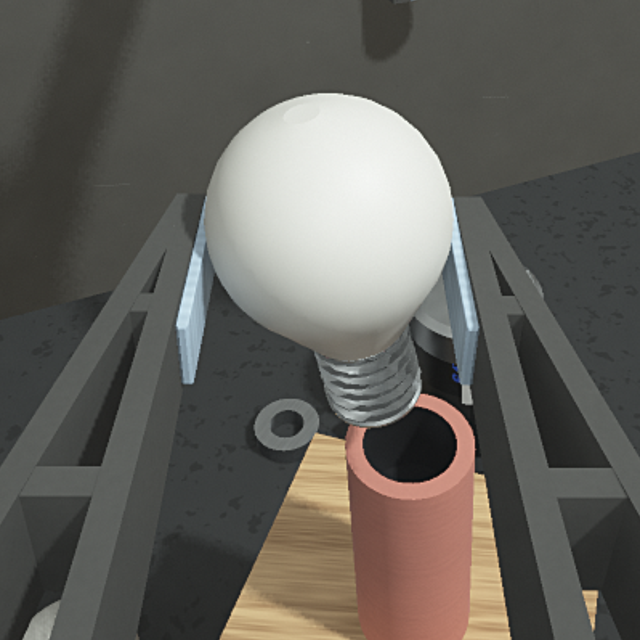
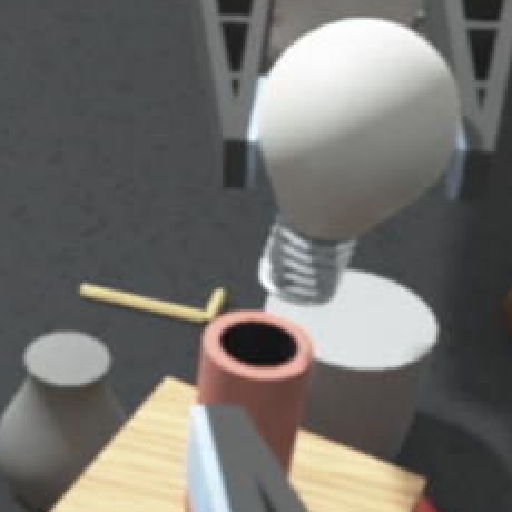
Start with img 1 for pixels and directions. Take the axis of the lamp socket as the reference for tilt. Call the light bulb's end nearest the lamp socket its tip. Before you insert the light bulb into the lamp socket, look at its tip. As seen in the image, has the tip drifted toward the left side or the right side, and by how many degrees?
The right side, 8.5 degrees
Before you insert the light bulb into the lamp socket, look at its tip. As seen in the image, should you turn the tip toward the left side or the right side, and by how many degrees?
The left side, 8.5 degrees
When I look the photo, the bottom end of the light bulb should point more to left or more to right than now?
left
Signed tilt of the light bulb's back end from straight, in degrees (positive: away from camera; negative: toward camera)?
-1.5°
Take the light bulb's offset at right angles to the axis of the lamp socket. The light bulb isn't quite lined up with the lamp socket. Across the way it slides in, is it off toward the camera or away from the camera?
toward
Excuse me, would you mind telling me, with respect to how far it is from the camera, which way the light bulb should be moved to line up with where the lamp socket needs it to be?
Farther from the camera
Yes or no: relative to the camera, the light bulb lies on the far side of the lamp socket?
No
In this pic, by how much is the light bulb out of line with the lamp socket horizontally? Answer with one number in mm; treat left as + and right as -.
+5 mm
